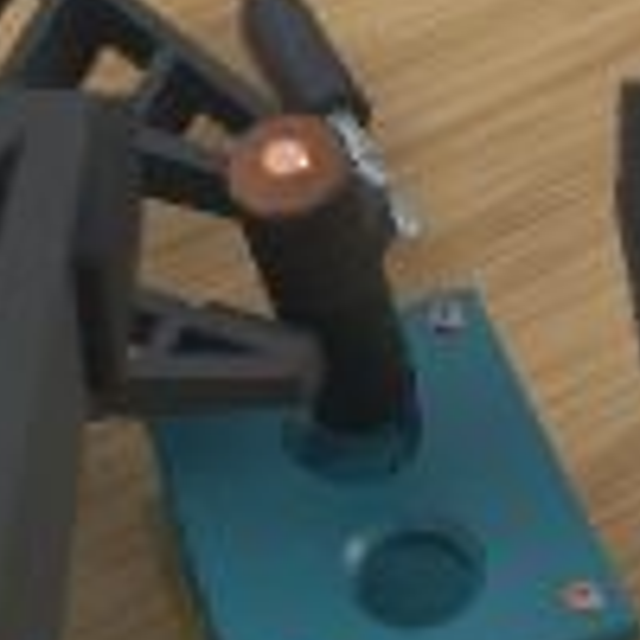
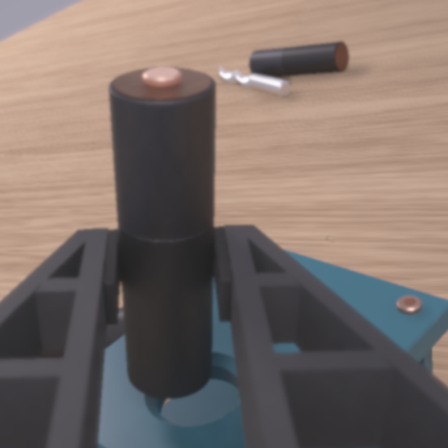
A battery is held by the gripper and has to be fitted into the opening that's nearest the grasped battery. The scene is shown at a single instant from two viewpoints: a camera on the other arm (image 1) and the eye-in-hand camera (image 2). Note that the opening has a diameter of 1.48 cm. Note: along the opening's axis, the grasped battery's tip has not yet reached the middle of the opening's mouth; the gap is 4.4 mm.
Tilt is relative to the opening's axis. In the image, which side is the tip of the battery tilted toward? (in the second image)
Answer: Left
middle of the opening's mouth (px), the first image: [352, 430]
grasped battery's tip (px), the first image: [361, 388]
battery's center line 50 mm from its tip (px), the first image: [286, 163]
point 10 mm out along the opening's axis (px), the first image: [345, 380]
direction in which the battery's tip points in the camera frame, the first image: [0.16, 0.56, 0.81]
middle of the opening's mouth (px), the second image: [196, 387]
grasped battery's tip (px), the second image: [169, 371]
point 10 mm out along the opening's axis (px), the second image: [184, 342]
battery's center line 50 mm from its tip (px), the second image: [162, 82]
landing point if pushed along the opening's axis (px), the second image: [175, 390]
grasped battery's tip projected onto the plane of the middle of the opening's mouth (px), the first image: [364, 410]
